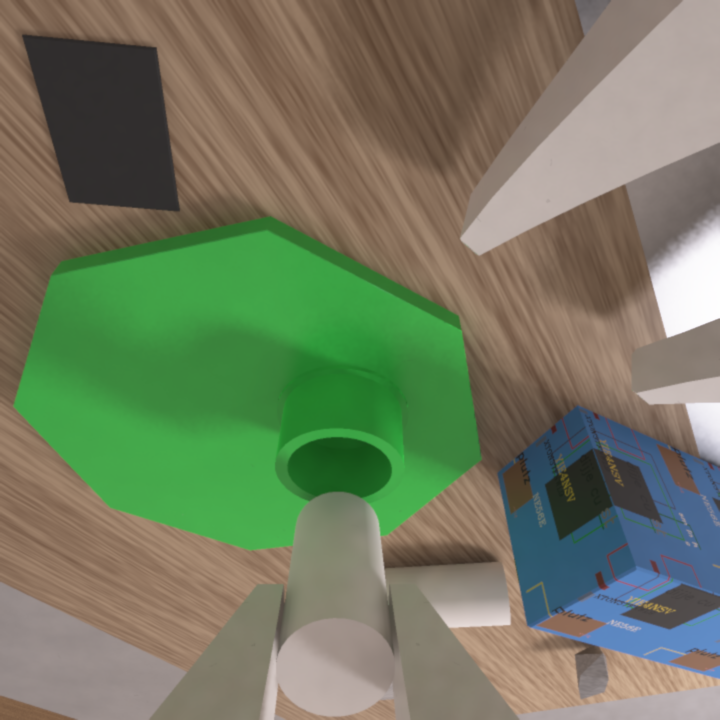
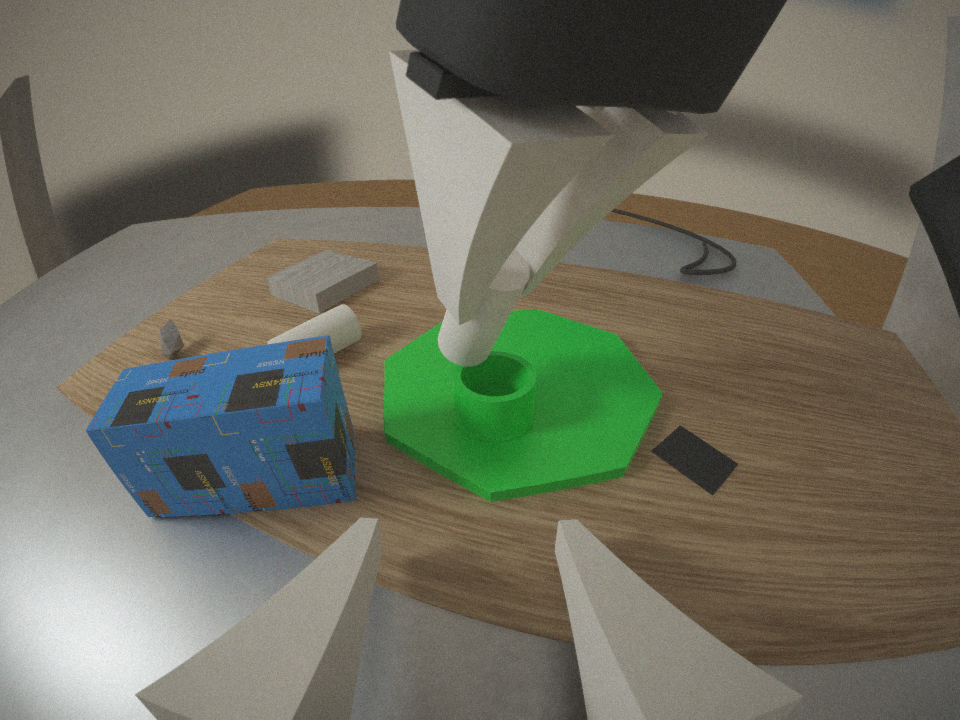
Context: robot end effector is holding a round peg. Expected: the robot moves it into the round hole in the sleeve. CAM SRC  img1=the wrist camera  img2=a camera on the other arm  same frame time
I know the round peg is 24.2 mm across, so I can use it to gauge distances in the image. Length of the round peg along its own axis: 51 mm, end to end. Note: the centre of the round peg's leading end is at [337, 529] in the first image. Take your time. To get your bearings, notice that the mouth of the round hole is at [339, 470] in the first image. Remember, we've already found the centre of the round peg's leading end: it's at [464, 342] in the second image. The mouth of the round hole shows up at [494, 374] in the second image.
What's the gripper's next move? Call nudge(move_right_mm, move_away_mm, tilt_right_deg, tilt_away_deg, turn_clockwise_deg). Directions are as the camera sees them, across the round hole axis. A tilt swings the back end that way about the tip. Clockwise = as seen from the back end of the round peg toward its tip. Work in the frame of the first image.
nudge(-0.3, -20.5, -1, 27, 0)
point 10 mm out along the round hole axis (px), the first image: [337, 502]
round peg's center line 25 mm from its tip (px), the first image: [336, 585]
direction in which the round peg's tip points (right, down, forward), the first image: [-0.03, -0.26, 0.97]
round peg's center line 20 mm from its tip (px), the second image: [475, 316]
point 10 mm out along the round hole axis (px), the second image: [494, 355]
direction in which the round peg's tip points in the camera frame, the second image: [-0.27, 0.52, 0.81]
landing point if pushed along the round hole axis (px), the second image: [464, 353]
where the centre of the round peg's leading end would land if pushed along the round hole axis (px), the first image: [338, 512]
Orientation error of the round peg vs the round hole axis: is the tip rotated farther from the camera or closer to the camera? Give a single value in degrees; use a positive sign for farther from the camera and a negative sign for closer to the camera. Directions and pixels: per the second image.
23
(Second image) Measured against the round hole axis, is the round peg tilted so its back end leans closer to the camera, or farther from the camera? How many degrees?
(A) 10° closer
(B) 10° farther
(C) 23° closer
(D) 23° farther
C
